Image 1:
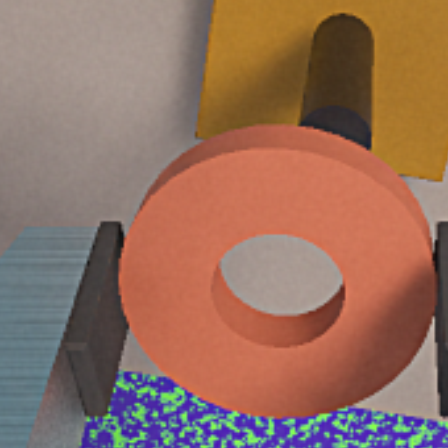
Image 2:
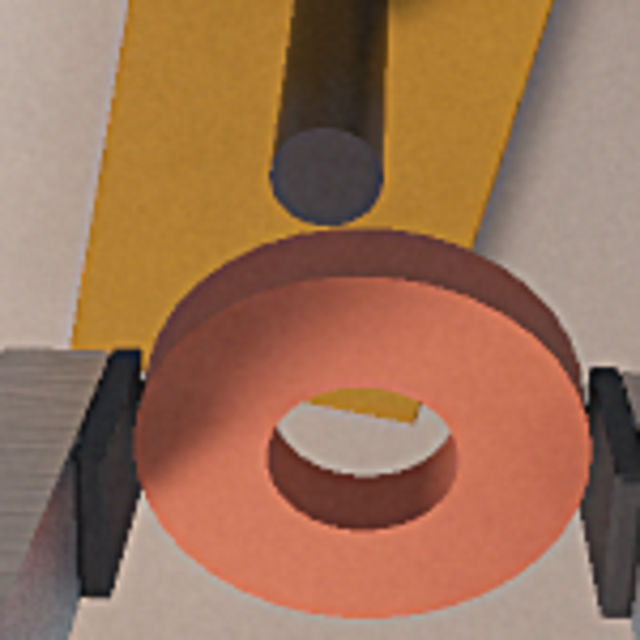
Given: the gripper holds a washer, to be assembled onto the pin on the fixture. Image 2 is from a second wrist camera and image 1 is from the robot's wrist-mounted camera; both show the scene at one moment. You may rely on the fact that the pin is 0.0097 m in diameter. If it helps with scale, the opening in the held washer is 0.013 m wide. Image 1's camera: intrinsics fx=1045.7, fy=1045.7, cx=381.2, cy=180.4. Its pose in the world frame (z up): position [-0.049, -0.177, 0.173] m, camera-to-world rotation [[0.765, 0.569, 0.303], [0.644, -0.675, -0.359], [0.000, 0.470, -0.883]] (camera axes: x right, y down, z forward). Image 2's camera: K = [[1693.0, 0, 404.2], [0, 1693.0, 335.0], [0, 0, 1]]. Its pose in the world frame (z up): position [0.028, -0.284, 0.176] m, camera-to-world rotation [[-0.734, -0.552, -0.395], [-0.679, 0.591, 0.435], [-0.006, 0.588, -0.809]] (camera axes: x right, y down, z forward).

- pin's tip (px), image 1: (334, 140)
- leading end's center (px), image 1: (283, 262)
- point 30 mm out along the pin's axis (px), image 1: (322, 267)
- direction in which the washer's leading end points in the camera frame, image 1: [0.00, -0.45, 0.90]
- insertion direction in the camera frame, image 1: [0.00, -0.47, 0.88]
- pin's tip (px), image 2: (326, 178)
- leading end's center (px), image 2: (364, 406)
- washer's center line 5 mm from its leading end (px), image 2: (362, 454)
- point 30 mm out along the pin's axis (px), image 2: (307, 398)
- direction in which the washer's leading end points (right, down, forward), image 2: [0.01, -0.61, 0.79]
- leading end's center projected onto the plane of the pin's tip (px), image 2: (373, 186)
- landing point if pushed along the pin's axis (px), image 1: (302, 135)

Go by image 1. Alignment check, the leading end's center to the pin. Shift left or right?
right

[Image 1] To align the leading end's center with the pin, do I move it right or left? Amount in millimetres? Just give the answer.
right, 4 mm

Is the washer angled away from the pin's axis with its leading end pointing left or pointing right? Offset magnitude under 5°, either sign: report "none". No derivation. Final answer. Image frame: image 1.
none
